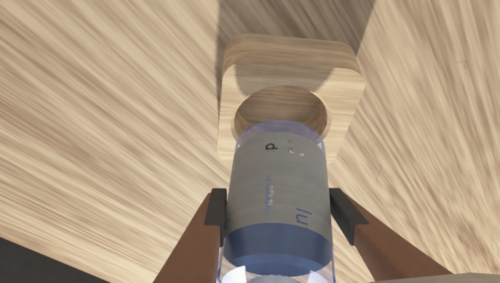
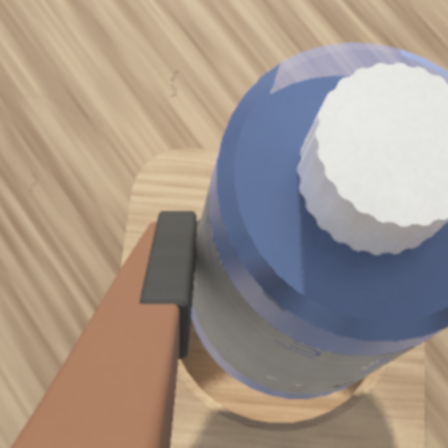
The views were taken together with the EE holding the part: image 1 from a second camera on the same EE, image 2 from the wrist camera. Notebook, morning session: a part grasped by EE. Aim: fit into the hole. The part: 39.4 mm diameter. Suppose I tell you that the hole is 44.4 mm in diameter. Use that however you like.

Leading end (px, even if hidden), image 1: [279, 148]
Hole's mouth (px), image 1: [280, 125]
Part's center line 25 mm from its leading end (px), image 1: [278, 195]
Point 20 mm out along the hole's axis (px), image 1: [284, 157]
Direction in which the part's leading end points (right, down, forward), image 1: [0.07, -0.72, 0.69]
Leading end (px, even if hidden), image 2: [293, 288]
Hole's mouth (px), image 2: [279, 303]
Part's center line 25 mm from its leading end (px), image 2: [319, 253]
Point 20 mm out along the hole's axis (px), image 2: [285, 279]
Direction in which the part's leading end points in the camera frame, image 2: [-0.14, 0.41, 0.90]
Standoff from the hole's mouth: 15.4 mm
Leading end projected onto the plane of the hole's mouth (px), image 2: [288, 306]
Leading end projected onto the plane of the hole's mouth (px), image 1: [277, 124]
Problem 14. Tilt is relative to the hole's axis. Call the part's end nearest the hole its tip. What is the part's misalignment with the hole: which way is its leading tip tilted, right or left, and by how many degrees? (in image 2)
Left, 6 degrees
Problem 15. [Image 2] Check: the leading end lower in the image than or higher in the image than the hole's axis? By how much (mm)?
0.5 mm lower
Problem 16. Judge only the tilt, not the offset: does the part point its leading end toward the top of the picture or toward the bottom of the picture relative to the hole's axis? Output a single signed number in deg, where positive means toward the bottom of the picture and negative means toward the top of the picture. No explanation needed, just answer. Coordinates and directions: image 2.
0
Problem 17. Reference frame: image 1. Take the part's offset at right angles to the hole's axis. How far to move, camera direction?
0.7 mm away from the camera.
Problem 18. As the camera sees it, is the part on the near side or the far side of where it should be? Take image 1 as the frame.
the near side
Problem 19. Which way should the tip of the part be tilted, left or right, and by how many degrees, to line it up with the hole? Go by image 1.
Left, 6 degrees
